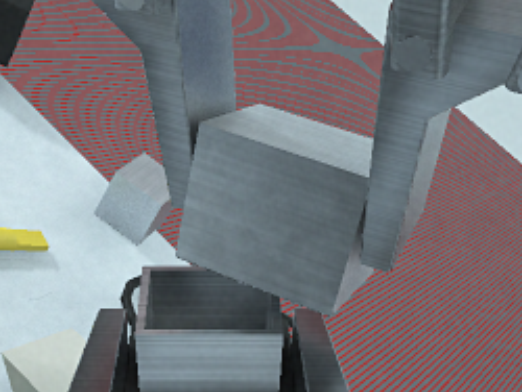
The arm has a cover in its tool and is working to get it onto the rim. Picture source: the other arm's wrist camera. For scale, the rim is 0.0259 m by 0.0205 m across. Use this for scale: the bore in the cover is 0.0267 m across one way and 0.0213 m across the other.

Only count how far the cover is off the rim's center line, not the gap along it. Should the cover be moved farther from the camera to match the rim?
No

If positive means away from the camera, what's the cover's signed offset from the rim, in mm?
+4 mm

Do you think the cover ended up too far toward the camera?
No

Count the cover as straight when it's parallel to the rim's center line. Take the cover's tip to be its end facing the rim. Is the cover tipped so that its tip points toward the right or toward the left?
Its tip points toward the left.

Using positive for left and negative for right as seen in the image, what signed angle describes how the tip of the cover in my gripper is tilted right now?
10°

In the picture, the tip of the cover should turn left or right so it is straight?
right

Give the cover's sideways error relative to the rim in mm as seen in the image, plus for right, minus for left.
+12 mm

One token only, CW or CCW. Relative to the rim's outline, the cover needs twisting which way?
CCW

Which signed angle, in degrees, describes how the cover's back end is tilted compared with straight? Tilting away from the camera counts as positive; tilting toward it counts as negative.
+12°
